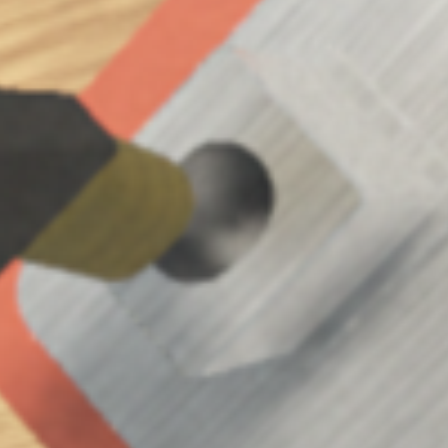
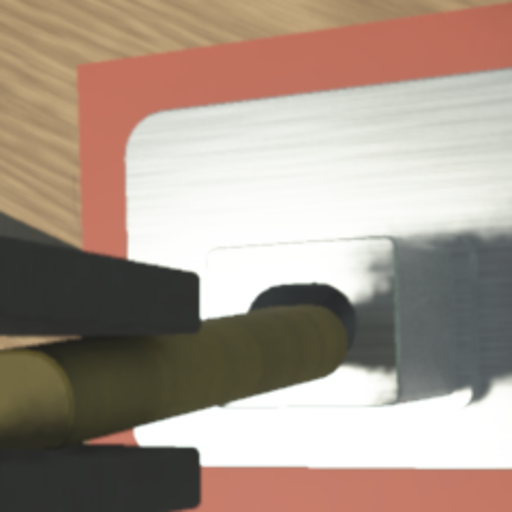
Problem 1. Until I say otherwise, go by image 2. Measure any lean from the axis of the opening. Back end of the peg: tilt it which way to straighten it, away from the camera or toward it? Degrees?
Toward the camera, 6.3°

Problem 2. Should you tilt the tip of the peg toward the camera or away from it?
away

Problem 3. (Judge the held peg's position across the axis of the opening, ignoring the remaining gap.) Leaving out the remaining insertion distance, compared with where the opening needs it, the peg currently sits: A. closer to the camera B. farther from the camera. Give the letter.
A

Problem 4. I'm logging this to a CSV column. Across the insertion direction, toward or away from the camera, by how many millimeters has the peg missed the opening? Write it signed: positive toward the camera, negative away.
2.9

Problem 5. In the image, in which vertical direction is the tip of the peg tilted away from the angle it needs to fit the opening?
Up

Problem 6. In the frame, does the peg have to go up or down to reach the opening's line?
It has to go up in the frame.

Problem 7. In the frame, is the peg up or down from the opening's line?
It's down from the line in the frame.
